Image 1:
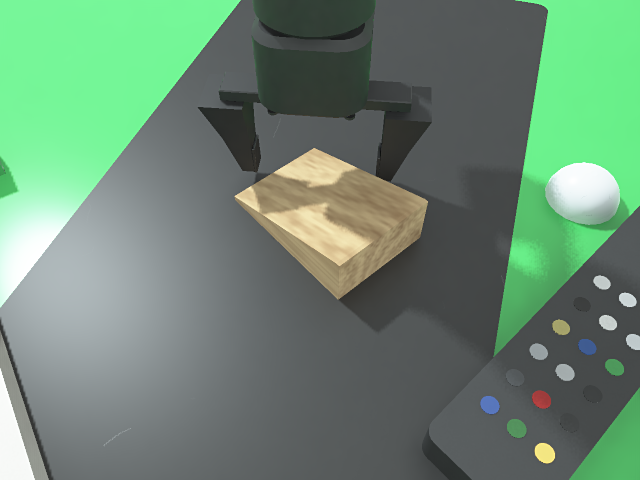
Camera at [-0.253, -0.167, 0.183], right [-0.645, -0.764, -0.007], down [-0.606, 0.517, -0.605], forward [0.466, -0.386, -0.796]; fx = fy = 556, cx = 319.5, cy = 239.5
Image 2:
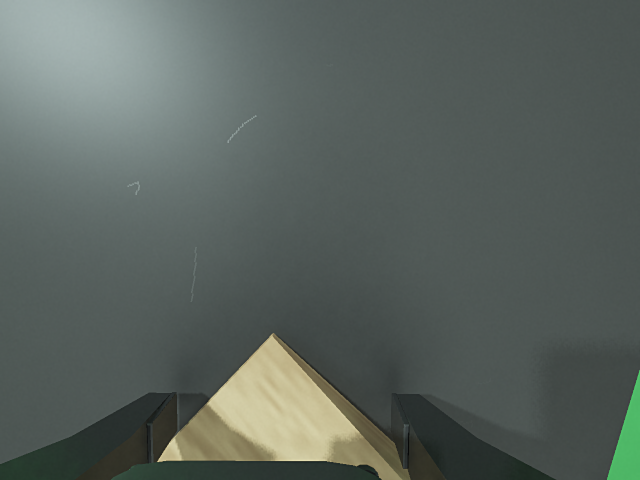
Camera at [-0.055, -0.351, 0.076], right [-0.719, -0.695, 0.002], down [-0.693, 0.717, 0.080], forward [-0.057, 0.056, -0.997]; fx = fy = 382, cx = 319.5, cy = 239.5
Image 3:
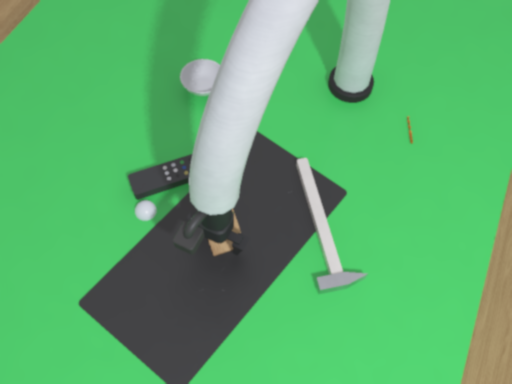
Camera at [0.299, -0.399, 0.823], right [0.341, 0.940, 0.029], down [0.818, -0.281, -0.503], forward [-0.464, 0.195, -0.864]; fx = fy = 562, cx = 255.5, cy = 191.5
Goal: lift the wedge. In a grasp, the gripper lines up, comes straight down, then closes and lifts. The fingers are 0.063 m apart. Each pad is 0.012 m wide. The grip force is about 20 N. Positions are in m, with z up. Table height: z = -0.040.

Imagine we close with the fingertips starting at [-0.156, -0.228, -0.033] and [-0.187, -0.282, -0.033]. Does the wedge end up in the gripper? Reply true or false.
false
